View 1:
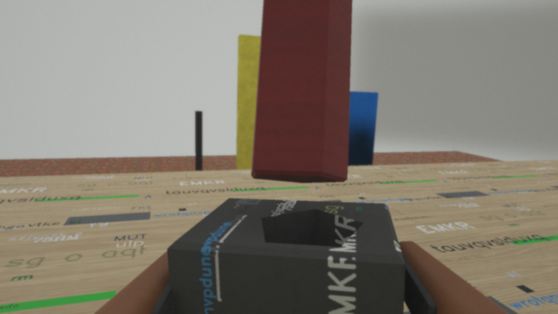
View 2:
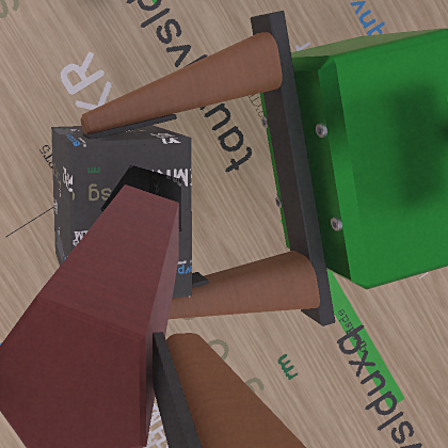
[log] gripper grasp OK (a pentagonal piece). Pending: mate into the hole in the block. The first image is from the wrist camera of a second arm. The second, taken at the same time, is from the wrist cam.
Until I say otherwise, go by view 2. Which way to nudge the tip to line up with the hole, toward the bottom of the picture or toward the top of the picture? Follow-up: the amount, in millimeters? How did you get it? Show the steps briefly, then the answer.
Tip at (140, 228), hole at (145, 207)
Gap along the axis ≈ 12.1 mm
Pushed straight in, it lands at (132, 220)
Its miss has a component of 13.0 px toward the bottom of the picture
Scale that way ≈ 2.88 px/mm
Offset = 13.0 / 2.88 = 4.5 mm
Answer: 4.5 mm up
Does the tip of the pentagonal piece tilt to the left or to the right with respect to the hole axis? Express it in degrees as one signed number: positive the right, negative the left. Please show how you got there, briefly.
Tip at (140, 228)
50 mm back along its center line: (119, 273)
If it were straight, that would be at (184, 275)
The difference has a component of 62.0 px to the left
At about 3.95 px/mm, that's 62.0 / 3.95 = 15.7 mm
Its rear end leans asin(15.7 / 50) = 18° that way, so its tip points to the right
Answer: 18
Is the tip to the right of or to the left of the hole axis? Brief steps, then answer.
Tip at (140, 228), hole at (145, 207)
Gap along the axis ≈ 12.1 mm
Pushed straight in, it lands at (132, 220)
Its miss has a component of 12.6 px to the left
Scale that way ≈ 2.88 px/mm
Offset = 12.6 / 2.88 = 4.4 mm
Answer: left
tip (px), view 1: (295, 179)
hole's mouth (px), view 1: (308, 226)
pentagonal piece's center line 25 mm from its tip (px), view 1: (299, 94)
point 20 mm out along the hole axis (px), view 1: (308, 153)
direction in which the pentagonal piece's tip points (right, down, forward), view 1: [-0.06, 0.99, -0.16]
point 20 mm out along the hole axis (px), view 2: (159, 219)
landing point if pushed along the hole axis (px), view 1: (295, 220)
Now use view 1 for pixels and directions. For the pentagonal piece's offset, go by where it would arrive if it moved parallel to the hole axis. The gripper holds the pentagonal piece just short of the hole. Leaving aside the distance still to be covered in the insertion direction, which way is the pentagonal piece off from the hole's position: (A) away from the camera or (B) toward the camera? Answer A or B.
A
